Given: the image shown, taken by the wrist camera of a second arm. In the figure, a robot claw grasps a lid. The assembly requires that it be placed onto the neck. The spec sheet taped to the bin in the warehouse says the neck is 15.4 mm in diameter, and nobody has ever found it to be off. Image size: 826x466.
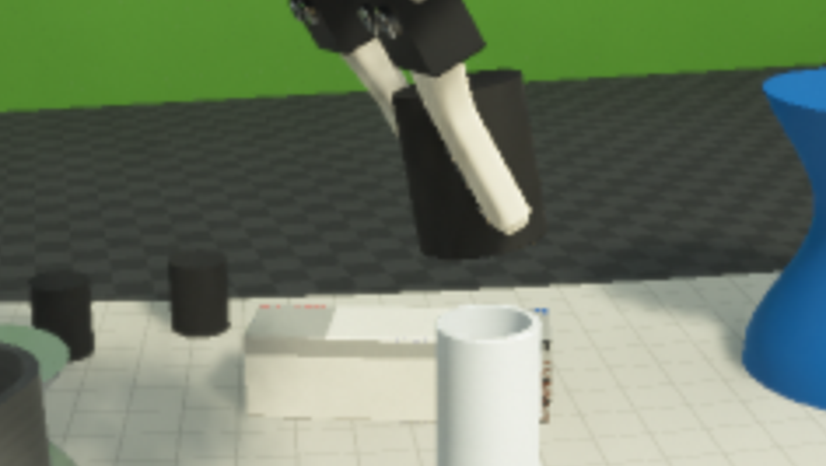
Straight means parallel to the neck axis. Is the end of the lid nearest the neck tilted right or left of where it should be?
right
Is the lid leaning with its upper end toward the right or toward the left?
Its upper end is leaning toward the left.
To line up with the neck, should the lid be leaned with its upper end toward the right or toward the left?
Its upper end should be leaned toward the right.
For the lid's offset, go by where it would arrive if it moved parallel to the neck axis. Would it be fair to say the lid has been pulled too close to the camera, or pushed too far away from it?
pushed
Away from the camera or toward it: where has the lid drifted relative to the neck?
Away from it
